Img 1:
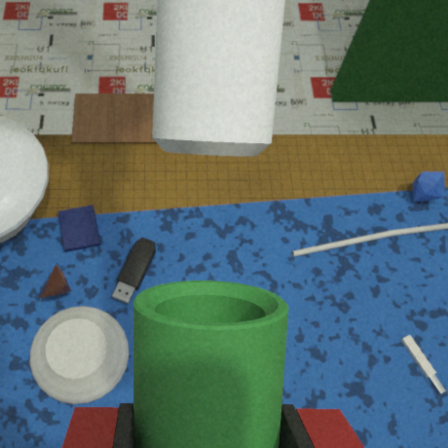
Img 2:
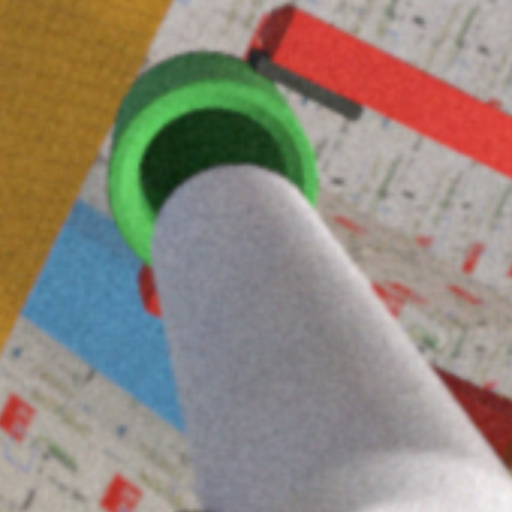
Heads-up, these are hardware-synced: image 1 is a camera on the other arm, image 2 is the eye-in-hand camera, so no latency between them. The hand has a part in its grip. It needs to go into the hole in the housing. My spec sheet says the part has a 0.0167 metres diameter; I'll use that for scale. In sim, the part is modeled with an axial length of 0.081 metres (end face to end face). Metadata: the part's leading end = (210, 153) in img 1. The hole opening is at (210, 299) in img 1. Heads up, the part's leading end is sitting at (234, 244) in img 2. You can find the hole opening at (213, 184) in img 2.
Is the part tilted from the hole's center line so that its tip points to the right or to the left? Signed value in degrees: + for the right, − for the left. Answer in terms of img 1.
-2
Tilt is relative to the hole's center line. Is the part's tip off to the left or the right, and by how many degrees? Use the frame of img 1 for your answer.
The left, 2°
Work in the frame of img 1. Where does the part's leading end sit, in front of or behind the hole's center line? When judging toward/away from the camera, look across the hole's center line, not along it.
in front
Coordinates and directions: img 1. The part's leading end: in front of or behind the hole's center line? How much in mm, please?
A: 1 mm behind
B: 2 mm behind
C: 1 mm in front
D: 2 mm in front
D
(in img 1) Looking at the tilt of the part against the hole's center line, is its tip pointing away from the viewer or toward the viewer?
away
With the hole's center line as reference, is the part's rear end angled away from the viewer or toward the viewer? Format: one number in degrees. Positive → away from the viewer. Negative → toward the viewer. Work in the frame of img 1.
-2
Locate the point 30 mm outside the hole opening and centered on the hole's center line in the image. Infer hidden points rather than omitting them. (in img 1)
(216, 97)
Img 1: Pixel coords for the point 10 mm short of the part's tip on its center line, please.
(215, 78)
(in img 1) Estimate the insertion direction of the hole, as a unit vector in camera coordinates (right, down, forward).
[-0.01, 0.97, 0.23]
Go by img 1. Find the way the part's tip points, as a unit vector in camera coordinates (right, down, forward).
[-0.04, 0.96, 0.26]
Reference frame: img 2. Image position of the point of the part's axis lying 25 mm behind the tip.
(265, 313)
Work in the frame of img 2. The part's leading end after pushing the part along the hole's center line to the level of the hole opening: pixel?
(223, 197)
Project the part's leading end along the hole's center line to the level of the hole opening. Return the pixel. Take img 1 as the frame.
(205, 303)
